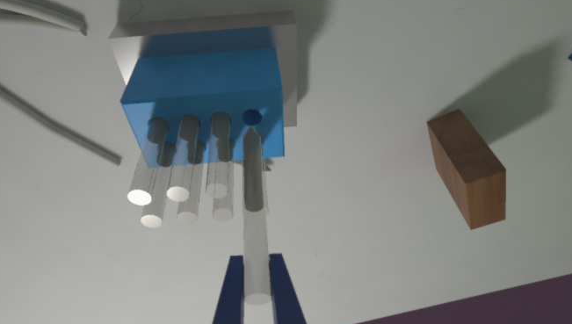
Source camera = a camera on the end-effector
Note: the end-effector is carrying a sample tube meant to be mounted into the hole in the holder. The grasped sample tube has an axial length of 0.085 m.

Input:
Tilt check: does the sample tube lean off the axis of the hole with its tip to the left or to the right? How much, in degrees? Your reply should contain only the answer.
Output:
0 deg

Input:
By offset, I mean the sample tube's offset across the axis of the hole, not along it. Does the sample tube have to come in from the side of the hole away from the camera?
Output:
Yes

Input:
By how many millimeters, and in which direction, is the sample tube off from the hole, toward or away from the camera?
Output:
1.3 mm away from the camera

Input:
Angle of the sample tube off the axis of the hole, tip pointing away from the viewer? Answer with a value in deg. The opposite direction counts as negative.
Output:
-2

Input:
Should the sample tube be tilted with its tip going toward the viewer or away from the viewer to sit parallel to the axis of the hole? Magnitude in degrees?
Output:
away, 2 deg

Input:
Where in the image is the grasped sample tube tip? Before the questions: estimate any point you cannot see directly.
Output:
(250, 127)

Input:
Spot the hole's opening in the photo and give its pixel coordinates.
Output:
(251, 117)

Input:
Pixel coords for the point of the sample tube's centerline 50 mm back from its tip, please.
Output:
(254, 210)

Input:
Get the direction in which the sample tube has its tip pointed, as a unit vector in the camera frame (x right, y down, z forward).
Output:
[-0.07, -0.75, 0.66]

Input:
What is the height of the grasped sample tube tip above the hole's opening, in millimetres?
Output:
6.2 mm

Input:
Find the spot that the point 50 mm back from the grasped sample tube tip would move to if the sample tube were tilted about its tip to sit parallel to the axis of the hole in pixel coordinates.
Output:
(254, 207)

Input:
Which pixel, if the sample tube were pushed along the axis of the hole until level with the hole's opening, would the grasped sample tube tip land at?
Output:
(250, 120)

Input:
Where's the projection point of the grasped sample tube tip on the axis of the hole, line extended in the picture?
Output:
(252, 125)
